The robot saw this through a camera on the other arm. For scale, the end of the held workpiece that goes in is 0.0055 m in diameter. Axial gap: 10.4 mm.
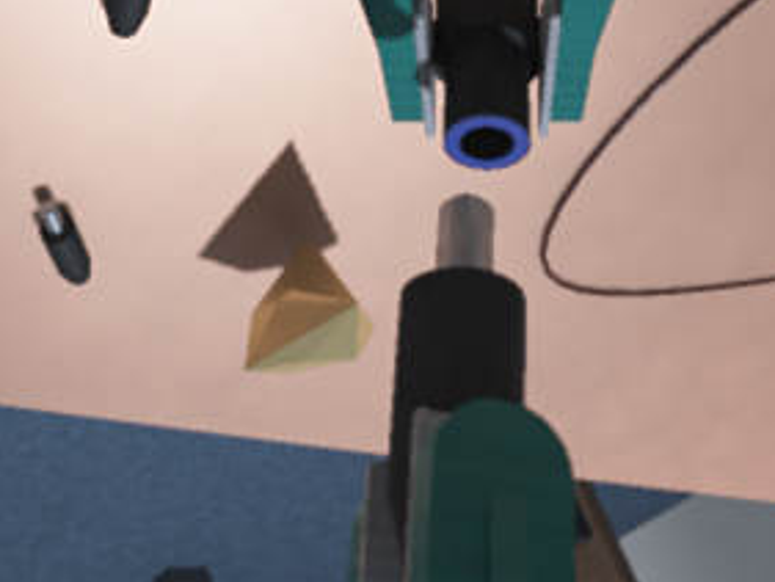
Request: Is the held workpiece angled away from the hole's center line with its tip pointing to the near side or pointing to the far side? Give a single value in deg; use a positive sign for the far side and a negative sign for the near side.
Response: 1
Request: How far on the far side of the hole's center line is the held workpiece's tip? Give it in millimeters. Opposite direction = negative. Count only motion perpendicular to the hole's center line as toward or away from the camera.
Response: -3.1
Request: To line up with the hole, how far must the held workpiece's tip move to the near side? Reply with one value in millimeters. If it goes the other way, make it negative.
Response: -3.1
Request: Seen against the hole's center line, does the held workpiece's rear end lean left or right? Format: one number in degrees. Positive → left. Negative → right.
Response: 1
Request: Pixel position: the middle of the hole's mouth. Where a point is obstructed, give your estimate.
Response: (486, 143)
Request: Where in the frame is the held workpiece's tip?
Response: (466, 205)
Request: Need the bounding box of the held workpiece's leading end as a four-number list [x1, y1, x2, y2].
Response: [447, 193, 486, 216]
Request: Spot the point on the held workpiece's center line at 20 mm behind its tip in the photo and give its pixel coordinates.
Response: (459, 387)
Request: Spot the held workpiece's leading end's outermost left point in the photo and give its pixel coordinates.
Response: (447, 205)
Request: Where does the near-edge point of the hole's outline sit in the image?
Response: (487, 125)
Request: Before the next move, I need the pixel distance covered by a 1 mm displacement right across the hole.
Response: 9.4
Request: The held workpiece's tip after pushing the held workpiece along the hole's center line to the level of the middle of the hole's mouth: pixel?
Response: (468, 124)
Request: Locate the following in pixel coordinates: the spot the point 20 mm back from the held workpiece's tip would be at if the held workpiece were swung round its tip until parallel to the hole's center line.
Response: (464, 390)
